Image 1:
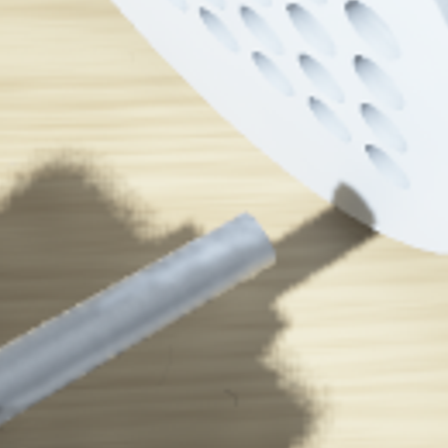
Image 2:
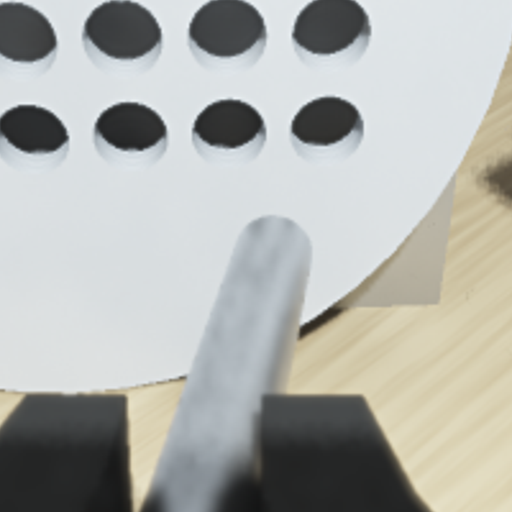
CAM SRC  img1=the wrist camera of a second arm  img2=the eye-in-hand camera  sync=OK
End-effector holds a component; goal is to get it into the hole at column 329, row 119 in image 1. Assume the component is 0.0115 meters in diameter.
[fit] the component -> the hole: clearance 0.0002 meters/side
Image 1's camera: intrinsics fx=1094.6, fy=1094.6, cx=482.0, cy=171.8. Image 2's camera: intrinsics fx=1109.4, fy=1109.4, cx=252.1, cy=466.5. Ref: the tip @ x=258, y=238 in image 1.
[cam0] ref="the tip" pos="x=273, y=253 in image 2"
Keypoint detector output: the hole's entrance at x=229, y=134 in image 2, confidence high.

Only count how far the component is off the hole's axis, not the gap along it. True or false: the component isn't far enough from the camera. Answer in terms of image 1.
False

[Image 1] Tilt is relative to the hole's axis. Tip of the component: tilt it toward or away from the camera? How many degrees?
Toward, 6°

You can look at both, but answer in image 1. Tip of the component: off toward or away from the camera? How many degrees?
Away, 6°

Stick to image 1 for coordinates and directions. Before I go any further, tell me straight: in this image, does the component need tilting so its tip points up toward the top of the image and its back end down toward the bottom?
Yes

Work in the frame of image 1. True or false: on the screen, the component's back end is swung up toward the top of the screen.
True
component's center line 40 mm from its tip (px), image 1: x=64, y=349
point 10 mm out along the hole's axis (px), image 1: x=293, y=153
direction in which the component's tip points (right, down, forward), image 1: [0.76, -0.46, 0.47]
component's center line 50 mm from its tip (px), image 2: x=227, y=421
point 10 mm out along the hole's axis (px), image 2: x=231, y=165
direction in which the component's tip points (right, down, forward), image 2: [0.12, -0.53, 0.84]
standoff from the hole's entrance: 0.026 m
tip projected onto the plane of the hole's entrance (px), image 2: x=262, y=168
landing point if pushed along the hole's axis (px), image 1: x=351, y=150
